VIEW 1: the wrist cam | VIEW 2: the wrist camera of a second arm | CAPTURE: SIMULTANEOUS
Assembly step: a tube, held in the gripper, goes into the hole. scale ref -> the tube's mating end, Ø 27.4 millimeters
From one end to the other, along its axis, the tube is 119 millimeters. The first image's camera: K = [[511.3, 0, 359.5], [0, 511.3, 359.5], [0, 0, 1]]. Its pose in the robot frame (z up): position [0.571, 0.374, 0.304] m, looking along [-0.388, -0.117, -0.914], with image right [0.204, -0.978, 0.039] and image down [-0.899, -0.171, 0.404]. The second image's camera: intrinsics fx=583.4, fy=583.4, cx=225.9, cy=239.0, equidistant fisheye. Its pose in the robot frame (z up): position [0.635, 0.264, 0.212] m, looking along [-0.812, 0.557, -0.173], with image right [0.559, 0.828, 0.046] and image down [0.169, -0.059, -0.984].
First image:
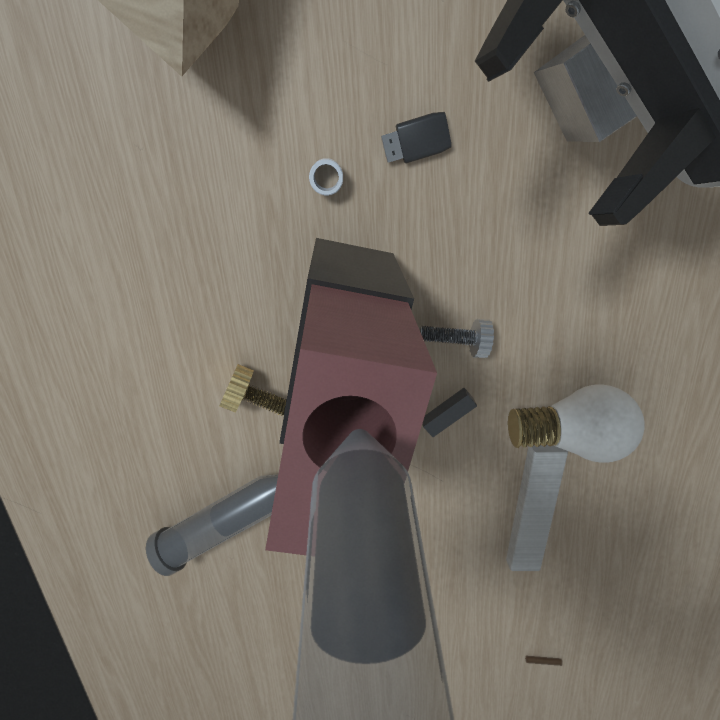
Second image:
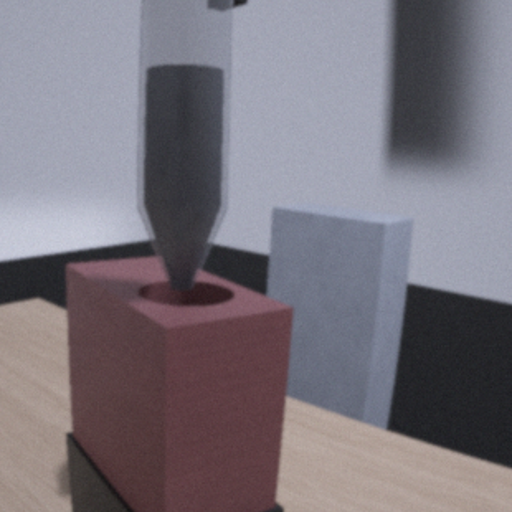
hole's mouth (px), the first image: (349, 437)
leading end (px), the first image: (359, 438)
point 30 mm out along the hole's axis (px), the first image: (352, 498)
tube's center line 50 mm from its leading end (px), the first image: (365, 564)
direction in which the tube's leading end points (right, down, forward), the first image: [-0.03, -0.44, 0.90]
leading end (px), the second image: (181, 287)
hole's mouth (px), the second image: (186, 292)
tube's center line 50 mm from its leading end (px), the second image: (183, 122)
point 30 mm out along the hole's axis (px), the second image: (189, 196)
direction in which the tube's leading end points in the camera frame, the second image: [-0.02, 0.99, 0.14]
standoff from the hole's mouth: 2.2 mm
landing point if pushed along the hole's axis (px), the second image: (181, 294)
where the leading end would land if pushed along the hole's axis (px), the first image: (359, 434)
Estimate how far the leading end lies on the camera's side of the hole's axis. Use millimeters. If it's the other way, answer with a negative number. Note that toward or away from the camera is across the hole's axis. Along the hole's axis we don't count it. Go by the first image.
1.0
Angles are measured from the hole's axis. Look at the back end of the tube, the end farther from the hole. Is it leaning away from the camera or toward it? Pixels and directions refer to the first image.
Away
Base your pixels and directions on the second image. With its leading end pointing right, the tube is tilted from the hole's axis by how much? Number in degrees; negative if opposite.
1
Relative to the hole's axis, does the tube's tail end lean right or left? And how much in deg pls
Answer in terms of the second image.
left, 1 degree
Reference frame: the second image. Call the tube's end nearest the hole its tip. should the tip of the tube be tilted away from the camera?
yes
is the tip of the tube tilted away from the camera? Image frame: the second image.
no
